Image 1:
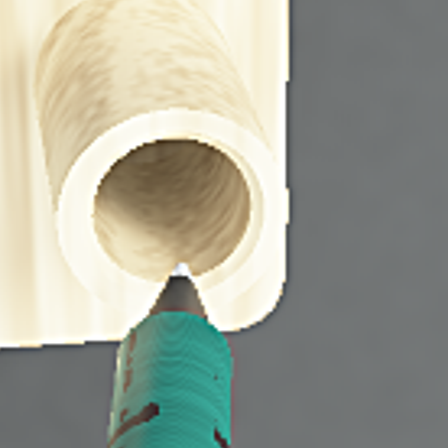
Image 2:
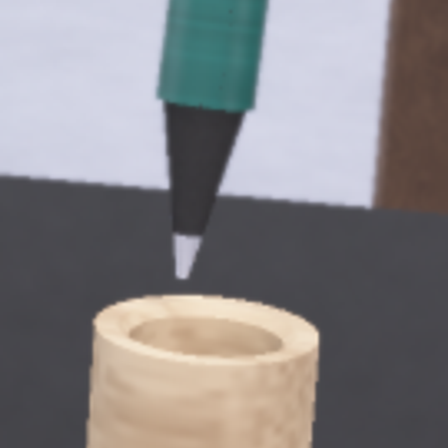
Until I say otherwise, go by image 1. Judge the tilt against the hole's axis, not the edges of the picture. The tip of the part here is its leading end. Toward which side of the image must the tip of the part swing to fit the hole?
Left

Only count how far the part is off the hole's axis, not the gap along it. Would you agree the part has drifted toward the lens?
No
